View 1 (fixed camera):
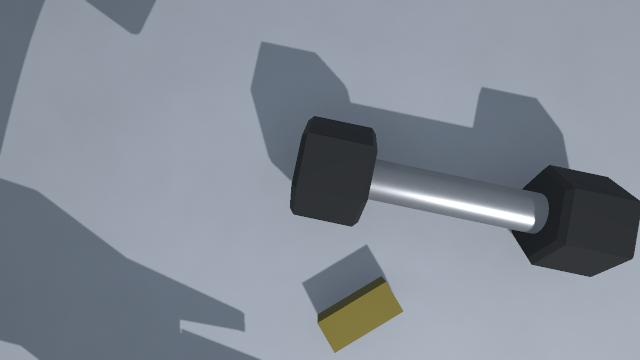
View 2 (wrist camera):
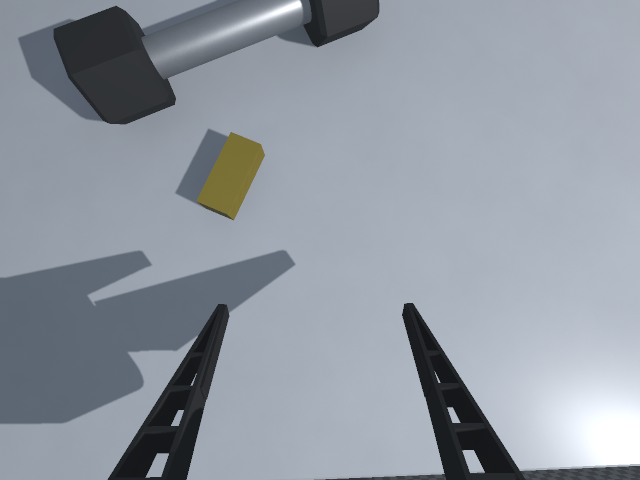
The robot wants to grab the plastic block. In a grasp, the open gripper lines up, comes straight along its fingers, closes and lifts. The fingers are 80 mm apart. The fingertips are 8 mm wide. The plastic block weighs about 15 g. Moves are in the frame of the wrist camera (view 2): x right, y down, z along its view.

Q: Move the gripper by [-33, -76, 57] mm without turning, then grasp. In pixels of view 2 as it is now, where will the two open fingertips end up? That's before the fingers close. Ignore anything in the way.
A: [200, 170] and [328, 170]

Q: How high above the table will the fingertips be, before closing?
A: 9 mm

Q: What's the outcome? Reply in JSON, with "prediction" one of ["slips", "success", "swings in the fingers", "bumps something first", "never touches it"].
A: {"prediction": "success"}

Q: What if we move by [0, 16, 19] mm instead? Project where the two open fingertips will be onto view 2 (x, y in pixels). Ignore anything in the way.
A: [238, 333] and [394, 331]

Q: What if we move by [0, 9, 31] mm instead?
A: [243, 313] and [389, 313]

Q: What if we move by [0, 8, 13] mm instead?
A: [235, 320] and [396, 319]

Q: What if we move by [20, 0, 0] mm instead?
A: [272, 309] and [446, 308]
